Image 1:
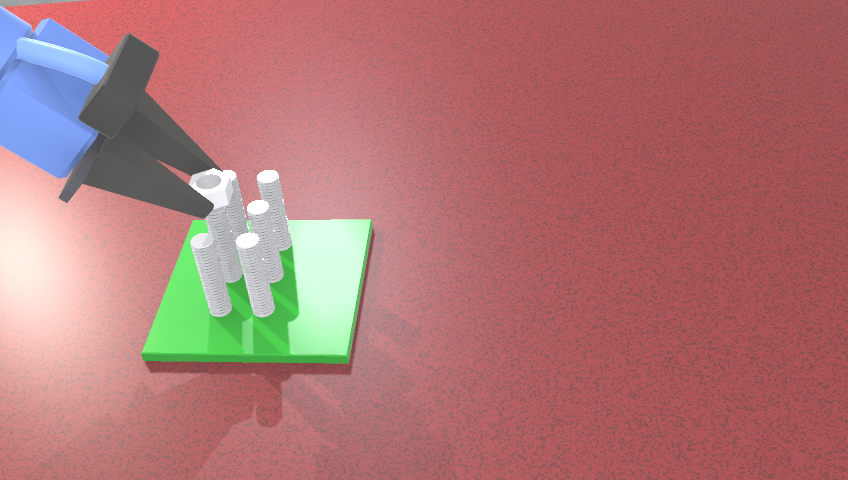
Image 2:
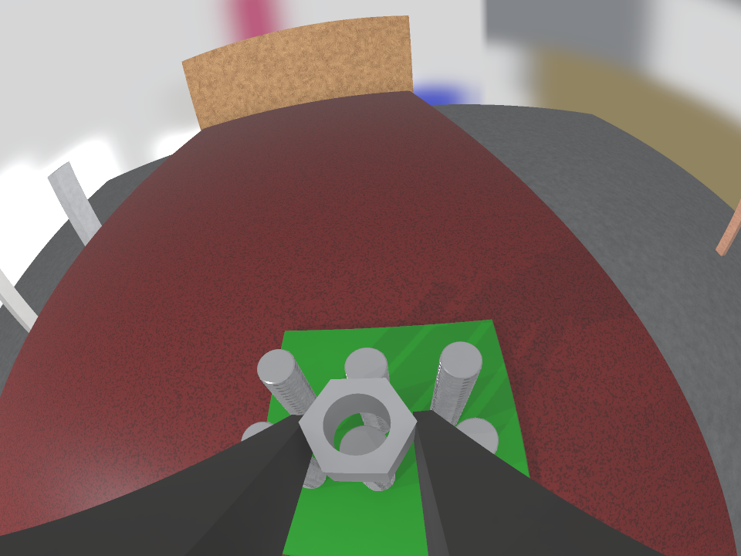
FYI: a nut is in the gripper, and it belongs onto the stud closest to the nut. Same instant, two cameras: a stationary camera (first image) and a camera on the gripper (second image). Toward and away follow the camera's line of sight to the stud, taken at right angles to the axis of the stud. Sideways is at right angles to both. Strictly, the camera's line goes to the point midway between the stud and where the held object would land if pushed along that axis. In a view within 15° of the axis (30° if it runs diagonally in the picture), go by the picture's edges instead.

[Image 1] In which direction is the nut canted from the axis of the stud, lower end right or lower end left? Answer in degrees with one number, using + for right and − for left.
-1
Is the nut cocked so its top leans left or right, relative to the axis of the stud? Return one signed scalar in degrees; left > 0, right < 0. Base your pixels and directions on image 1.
-1
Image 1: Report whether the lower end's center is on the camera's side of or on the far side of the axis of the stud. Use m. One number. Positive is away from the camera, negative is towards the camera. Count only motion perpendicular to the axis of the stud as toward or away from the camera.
-0.001
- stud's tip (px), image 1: [214, 206]
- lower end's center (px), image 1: [212, 197]
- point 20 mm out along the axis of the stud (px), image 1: [208, 183]
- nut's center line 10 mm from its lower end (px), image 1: [209, 186]
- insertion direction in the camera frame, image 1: [0.06, 0.76, 0.65]
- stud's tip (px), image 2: [364, 447]
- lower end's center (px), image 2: [362, 438]
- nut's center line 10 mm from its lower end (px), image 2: [358, 428]
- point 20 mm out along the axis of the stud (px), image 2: [354, 429]
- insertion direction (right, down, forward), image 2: [0.09, 0.72, 0.69]
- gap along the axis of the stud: 0.008 m
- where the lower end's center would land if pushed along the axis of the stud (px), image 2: [366, 445]
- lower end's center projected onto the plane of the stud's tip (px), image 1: [214, 207]
